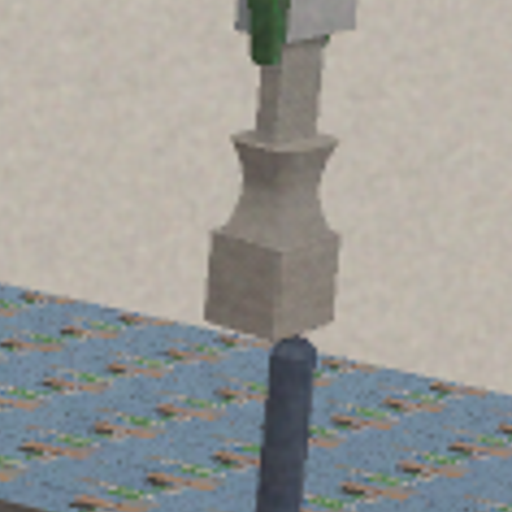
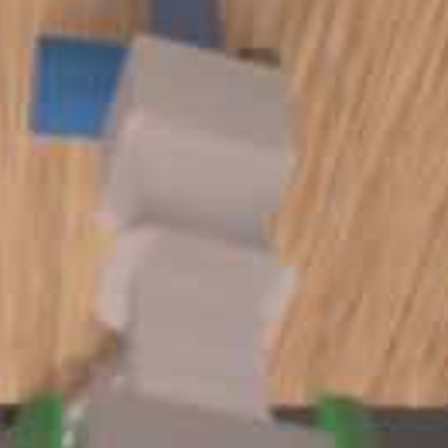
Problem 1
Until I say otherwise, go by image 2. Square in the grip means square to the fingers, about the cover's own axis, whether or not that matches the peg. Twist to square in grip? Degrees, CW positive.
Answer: -14°
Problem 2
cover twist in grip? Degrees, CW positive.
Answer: +14°
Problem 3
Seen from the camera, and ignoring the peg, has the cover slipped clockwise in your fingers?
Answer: Yes
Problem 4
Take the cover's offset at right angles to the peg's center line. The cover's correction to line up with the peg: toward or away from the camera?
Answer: Away
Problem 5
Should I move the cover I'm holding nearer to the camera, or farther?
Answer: I should move it farther.
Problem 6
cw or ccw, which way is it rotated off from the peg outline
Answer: cw
